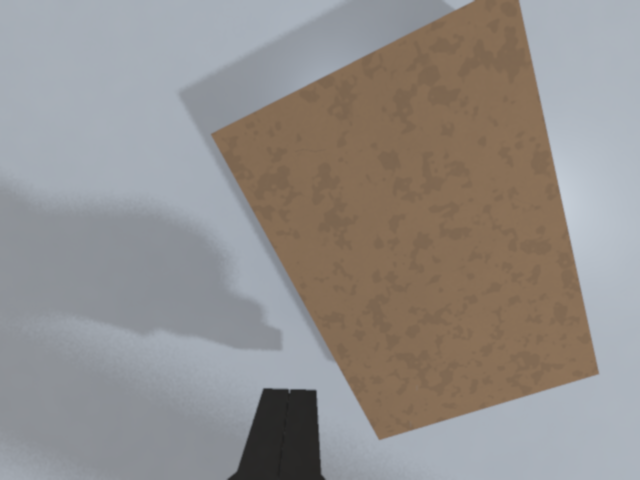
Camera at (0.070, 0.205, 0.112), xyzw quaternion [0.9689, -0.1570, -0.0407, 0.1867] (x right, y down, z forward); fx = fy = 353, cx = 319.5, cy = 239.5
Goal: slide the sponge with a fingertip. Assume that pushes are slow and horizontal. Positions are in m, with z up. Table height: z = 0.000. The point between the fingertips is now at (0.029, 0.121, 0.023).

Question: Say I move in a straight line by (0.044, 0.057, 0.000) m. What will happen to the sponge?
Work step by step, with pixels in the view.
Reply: The push goes from (289, 400) to (371, 201).
In the view, it goes mostly up.
The center of mass is at (416, 246). Projected to the push's height, it's at (423, 259).
The push's line passes left of the center of mass.
Pushing up, left of the center of mass, turns it clockwise.
Answer: It slides, and turns clockwise by about 20° (seen from above).
